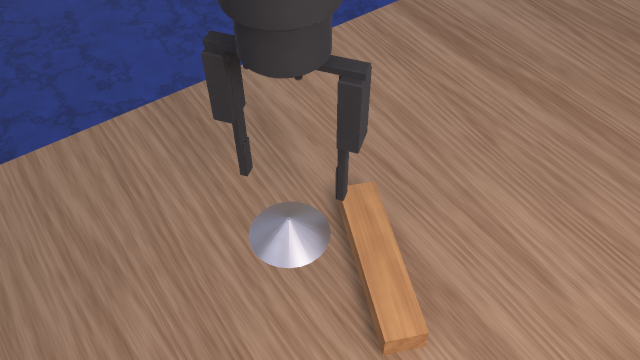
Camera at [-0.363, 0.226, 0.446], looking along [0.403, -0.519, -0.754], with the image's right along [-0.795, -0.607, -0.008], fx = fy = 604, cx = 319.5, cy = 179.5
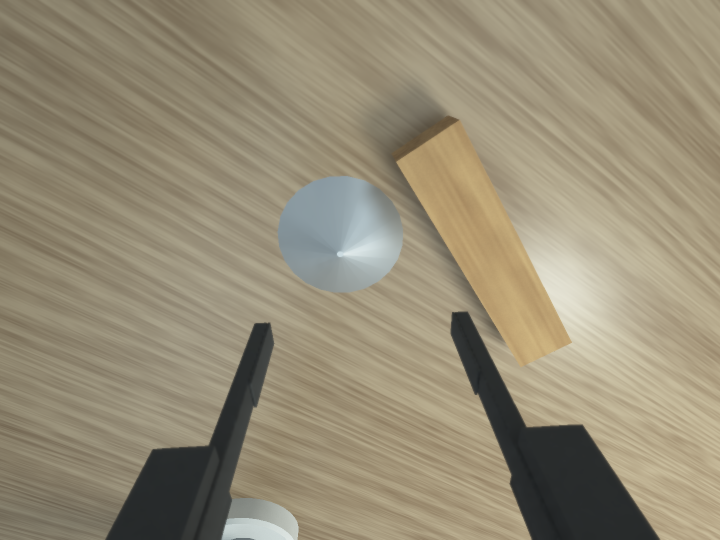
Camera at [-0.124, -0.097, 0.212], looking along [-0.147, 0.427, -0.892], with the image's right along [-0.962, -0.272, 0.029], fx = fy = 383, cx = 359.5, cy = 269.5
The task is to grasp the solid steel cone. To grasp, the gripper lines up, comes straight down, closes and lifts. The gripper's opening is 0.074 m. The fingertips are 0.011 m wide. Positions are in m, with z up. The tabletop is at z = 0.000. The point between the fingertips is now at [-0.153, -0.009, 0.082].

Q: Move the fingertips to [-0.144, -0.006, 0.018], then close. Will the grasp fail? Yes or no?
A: Yes

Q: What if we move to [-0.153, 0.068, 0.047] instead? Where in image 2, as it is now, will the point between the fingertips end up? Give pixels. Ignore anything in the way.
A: [323, 399]

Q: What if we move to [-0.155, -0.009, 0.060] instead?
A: [363, 301]

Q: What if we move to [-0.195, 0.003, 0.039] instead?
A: [427, 314]

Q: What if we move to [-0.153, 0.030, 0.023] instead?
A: [340, 322]

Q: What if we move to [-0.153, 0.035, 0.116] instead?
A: [333, 471]

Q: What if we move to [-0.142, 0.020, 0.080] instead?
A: [319, 372]
